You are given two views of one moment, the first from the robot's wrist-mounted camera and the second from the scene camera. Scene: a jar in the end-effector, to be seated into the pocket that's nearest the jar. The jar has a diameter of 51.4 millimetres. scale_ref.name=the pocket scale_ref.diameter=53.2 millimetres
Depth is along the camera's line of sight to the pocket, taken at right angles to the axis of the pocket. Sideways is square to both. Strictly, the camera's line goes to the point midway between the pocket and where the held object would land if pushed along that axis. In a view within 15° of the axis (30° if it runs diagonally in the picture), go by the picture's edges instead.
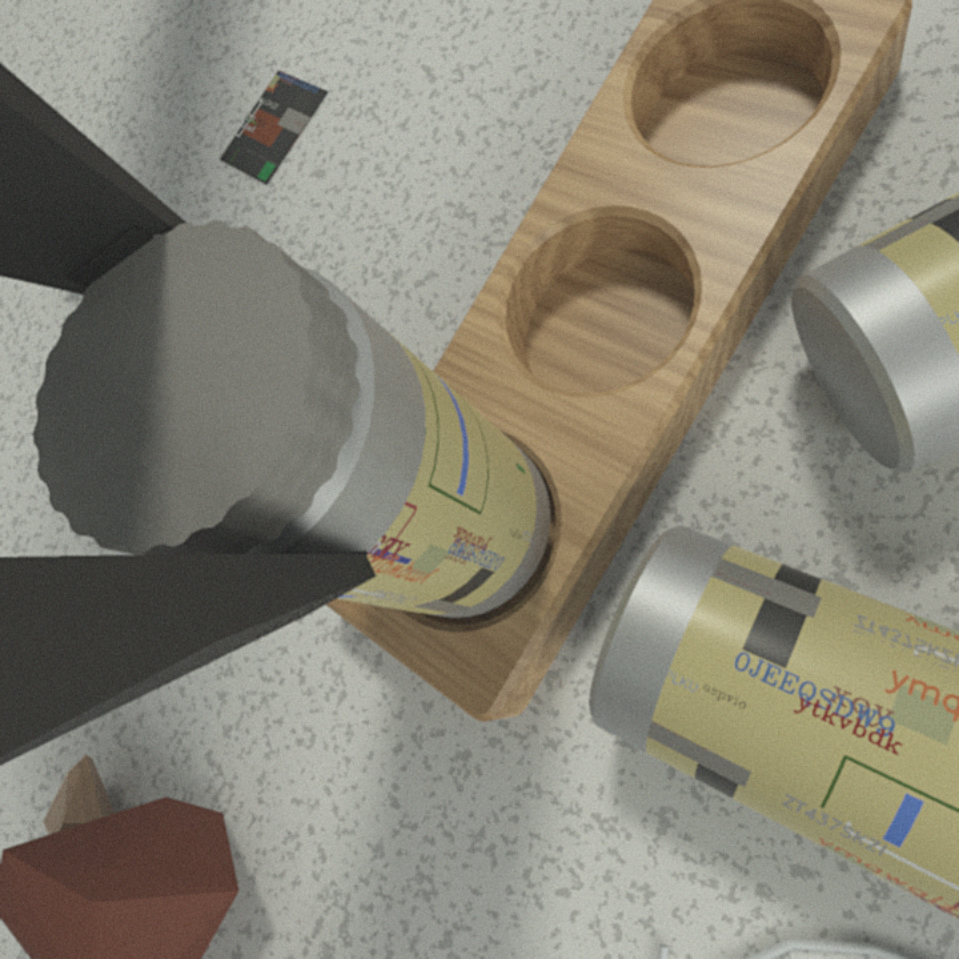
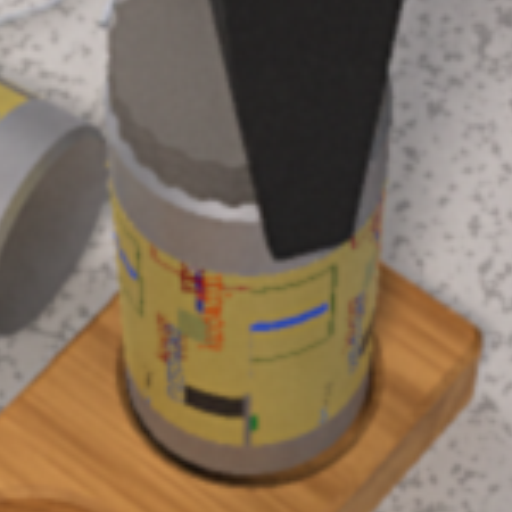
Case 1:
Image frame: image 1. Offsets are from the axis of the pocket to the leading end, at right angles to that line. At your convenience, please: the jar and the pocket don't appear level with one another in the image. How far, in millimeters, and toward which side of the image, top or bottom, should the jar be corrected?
Toward the bottom, 0.9 mm
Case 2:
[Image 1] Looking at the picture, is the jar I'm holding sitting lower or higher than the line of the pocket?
higher
